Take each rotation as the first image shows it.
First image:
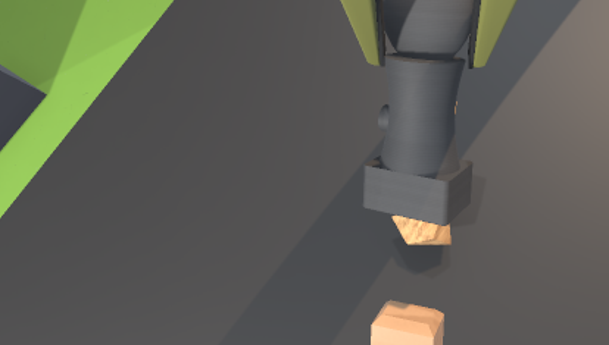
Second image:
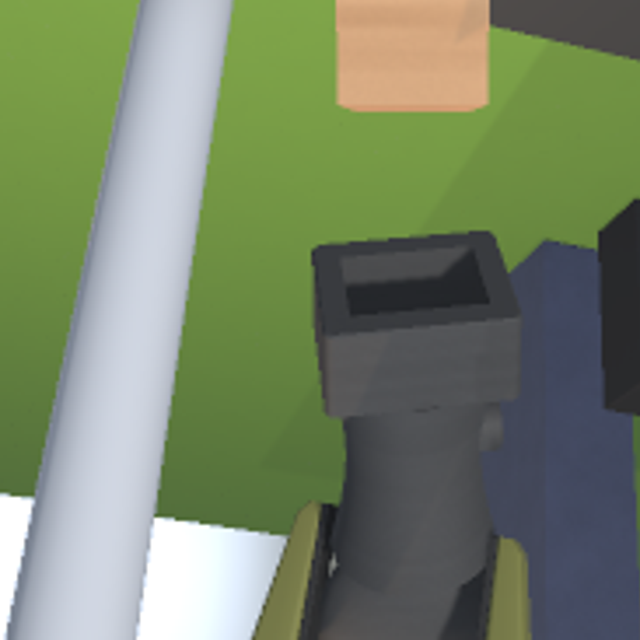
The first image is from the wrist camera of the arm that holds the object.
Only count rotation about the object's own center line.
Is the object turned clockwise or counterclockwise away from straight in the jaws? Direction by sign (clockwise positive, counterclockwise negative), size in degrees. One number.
24
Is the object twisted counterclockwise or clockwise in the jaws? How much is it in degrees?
24° clockwise
